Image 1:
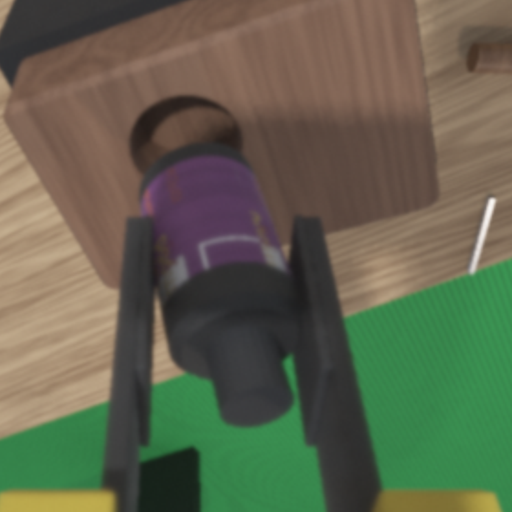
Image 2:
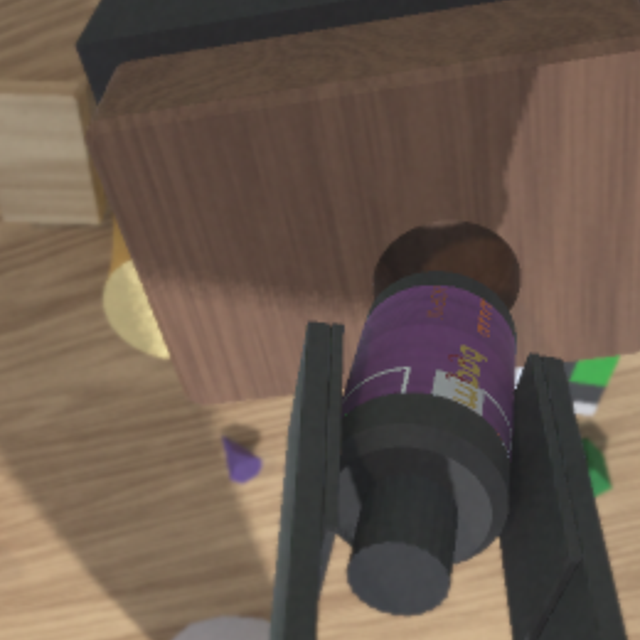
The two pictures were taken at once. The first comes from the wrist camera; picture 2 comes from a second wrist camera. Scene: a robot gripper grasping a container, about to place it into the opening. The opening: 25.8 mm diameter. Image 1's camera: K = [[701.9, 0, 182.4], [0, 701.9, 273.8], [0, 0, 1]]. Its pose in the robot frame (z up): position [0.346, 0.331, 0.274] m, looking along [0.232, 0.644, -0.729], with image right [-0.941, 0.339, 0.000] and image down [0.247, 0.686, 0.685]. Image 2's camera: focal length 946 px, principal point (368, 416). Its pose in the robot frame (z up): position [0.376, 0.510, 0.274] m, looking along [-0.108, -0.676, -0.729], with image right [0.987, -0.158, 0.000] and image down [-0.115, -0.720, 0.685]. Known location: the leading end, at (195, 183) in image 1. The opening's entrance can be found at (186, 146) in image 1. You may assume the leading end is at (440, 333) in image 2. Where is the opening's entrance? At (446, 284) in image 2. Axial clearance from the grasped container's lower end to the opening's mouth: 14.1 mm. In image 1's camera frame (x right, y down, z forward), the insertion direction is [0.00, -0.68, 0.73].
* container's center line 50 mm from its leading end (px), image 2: (403, 549)
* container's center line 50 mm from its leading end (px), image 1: (250, 381)
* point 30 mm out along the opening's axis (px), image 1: (186, 231)
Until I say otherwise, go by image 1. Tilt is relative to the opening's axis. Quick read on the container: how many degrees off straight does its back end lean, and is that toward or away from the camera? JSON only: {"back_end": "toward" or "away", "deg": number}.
{"back_end": "away", "deg": 5}
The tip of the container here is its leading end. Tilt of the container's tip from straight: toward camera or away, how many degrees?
Toward, 5°
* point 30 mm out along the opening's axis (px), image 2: (458, 401)
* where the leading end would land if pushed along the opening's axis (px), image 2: (436, 282)
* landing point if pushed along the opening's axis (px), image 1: (194, 146)
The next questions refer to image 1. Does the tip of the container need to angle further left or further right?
Further right
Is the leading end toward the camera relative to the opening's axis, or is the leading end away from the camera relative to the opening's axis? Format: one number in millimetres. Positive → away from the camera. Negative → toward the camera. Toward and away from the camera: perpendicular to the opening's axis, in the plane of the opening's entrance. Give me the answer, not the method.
0
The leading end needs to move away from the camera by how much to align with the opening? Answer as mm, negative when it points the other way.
0
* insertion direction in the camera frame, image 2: [0.00, -0.68, 0.73]
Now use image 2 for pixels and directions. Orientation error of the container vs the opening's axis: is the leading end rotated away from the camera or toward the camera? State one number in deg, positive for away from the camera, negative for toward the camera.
8
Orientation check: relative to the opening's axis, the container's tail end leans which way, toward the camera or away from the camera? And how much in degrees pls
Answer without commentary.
toward, 8°
